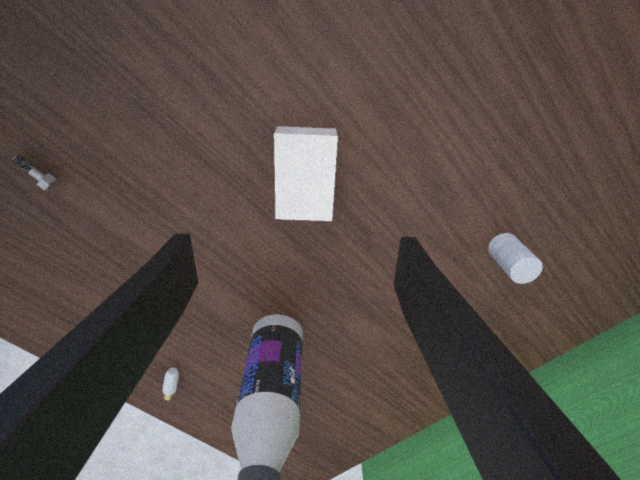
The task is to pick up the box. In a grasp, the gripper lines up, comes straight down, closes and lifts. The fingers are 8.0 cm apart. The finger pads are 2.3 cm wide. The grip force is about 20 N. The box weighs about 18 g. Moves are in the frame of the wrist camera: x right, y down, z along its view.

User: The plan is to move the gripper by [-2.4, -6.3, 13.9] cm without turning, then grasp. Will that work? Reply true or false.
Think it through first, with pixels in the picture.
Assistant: Open fingertips: [226, 169] and [328, 171]
Their height above the table: 0.7 cm
Way in: a finger hits the box at [329, 164].
Answer: false

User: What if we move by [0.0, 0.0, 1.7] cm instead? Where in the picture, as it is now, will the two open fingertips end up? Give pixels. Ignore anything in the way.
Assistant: [207, 257] and [388, 260]
